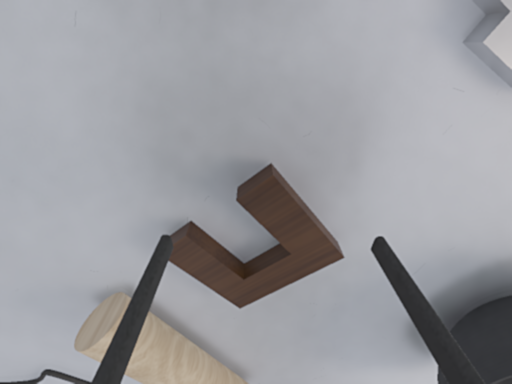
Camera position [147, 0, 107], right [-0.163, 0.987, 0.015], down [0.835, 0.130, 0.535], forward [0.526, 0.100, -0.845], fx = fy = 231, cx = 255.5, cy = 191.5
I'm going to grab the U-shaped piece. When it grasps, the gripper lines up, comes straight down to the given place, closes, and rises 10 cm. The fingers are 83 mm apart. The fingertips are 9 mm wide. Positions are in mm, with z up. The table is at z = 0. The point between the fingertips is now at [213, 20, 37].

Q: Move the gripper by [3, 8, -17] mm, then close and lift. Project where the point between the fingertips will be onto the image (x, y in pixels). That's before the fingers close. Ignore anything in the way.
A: [285, 223]

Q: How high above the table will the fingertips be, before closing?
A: 20 mm

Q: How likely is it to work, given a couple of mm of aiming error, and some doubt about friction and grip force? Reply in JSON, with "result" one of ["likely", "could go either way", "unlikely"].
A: {"result": "unlikely"}

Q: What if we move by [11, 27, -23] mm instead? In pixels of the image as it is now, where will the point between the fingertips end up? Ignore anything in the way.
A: [314, 231]
